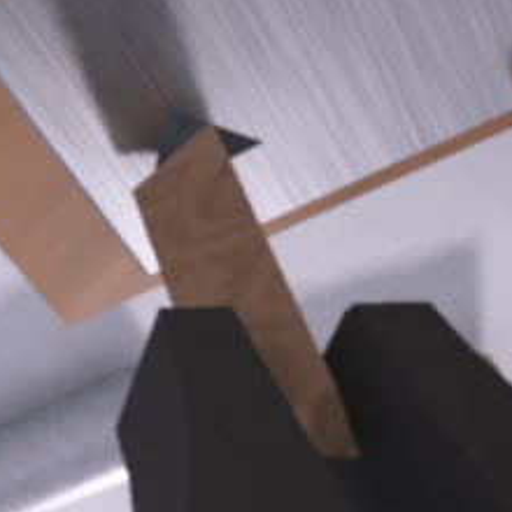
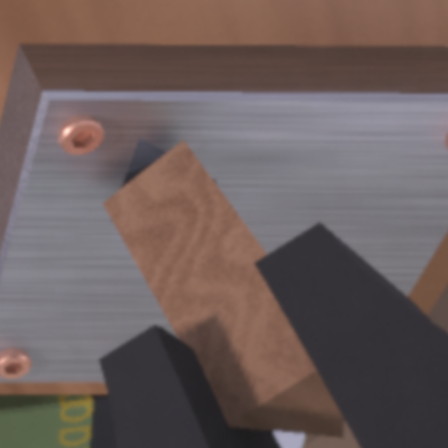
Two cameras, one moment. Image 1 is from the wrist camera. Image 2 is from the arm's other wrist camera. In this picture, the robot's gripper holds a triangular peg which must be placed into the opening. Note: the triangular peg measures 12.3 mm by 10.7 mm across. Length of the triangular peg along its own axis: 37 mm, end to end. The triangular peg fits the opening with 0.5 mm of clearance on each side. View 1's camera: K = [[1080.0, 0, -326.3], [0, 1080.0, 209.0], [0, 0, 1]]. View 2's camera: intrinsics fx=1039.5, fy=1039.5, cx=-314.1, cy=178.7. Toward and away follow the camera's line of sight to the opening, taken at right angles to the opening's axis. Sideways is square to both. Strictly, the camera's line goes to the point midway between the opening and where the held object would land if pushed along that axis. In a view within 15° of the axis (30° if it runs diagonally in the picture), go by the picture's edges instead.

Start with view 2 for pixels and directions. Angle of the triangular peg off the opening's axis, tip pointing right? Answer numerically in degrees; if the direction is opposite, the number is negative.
-2
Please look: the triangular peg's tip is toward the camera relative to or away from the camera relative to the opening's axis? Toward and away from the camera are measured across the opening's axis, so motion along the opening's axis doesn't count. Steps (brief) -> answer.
View 2: tip at (159, 186), opening at (155, 181)
View 1: tip at (193, 169), opening at (192, 150)
Let g be the gap along the axis, d the offset away from view 2's camera, and s the offset to the right in view 2
s ≈ 0.1 mm
In view 2 it looks 0.8 mm out along the axis: 0.7 g + 0.72 d = 0.8
In view 1 it looks 2.0 mm out along the axis: 0.7 g - 0.47 d - 0.54 s = 2.0
Solving: g = 2.2 mm, d = -1.1 mm
Answer: toward
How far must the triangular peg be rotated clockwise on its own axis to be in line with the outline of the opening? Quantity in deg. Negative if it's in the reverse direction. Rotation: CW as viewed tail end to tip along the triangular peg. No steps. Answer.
-38
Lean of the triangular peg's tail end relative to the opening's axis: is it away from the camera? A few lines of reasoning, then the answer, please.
If it were straight, the triangular peg would be seen about 45° from end-on
It's seen about 42° from end-on
Its tail end leans 45 - 42 = 3° toward the camera, so its tip points away from the camera
Answer: no
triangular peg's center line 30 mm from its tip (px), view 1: (280, 374)
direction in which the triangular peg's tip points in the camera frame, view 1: [0.07, -0.69, 0.72]
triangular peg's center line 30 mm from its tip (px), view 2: (271, 357)
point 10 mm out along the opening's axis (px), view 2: (185, 232)
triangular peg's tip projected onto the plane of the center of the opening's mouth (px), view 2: (153, 175)
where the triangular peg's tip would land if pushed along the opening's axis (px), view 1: (187, 156)
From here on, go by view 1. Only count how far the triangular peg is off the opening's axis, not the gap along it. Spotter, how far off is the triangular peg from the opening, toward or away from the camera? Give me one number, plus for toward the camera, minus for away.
-0.6 mm
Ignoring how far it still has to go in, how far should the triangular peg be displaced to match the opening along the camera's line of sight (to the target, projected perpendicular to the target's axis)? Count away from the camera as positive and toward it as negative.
-0.6 mm
